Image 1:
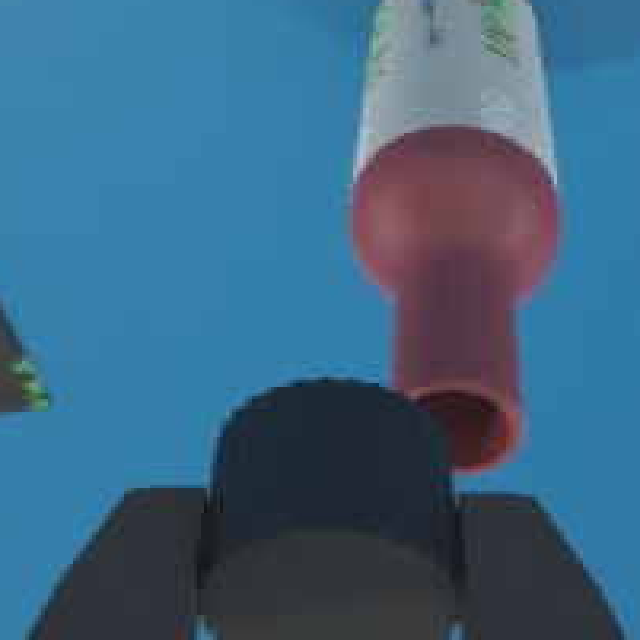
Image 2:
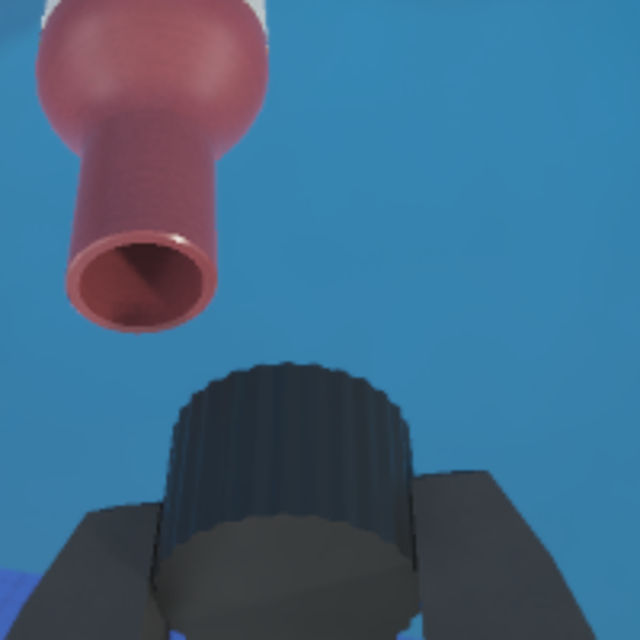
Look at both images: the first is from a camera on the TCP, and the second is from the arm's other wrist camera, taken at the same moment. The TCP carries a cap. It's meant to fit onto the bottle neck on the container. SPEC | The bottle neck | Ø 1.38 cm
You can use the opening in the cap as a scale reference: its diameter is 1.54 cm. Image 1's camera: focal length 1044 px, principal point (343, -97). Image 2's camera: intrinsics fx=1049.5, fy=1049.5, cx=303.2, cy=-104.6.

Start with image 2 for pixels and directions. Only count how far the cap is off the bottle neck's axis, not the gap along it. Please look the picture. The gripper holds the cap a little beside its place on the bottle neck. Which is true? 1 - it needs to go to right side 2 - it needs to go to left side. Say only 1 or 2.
2
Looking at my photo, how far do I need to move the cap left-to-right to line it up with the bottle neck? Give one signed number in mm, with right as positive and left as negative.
-13.0 mm
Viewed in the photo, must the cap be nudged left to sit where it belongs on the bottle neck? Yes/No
Yes
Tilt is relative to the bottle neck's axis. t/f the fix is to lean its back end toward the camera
false
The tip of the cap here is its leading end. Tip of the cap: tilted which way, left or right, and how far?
6° to the right
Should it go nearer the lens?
Yes
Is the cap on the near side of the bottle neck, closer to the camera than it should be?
No
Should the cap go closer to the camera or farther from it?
Closer
